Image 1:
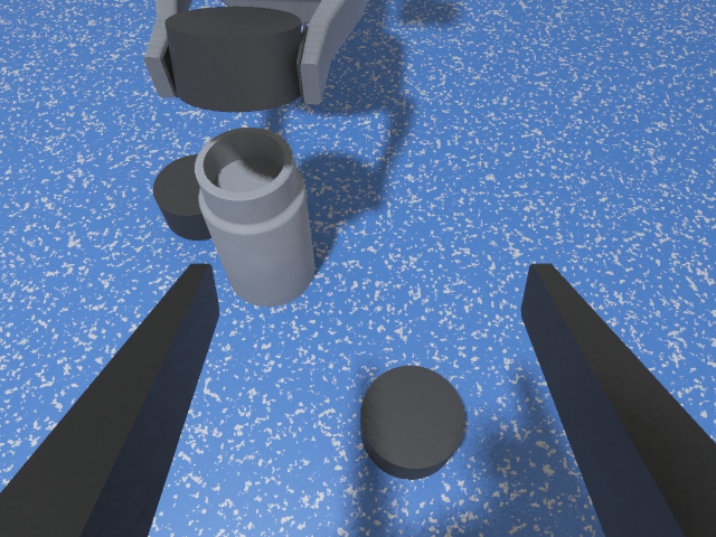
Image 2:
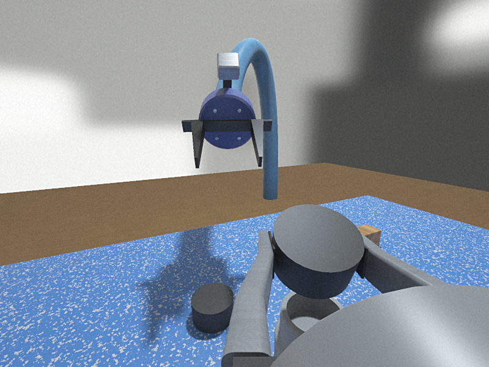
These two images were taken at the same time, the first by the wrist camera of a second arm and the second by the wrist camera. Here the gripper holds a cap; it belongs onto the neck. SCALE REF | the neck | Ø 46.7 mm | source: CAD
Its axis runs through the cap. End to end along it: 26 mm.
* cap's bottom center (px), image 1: (241, 89)
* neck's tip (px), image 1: (244, 160)
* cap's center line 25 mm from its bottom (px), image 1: (234, 24)
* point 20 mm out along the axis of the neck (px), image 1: (236, 129)
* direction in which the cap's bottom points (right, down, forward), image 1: [-0.03, 0.80, 0.60]
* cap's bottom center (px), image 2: (309, 260)
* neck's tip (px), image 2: (314, 311)
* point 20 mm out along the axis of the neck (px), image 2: (316, 286)
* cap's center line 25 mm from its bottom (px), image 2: (316, 234)
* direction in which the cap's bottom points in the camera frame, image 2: [0.01, 0.81, 0.58]
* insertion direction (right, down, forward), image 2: [0.01, 0.97, 0.25]
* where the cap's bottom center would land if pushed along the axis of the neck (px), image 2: (305, 312)
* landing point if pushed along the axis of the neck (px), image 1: (257, 160)
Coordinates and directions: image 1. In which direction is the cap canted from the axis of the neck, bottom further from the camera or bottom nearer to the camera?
nearer
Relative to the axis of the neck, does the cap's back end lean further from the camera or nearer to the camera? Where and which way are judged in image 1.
further
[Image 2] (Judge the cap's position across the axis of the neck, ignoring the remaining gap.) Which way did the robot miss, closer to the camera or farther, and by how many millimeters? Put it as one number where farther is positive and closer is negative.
-2.9 mm
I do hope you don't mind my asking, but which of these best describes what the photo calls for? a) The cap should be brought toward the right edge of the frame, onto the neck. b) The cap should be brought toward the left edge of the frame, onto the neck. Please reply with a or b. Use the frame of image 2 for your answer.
a
